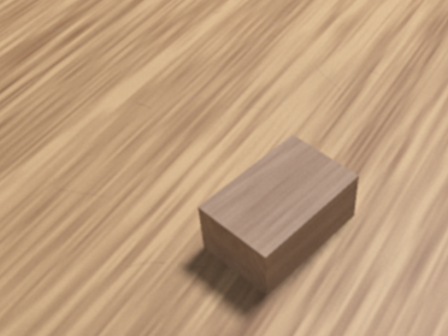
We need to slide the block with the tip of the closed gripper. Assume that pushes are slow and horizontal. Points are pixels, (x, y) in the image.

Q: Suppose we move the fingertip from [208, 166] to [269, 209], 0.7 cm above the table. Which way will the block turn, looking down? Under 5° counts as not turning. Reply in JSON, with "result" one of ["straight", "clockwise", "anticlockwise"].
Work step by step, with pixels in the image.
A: In the image, it goes mostly right.
The center of mass is at [280, 211]. Projected to the push's height, it's at [280, 216].
The push's line passes through the center of mass.
Pushing right, through the center of mass, slides it with almost no turn.
Answer: {"result": "straight"}
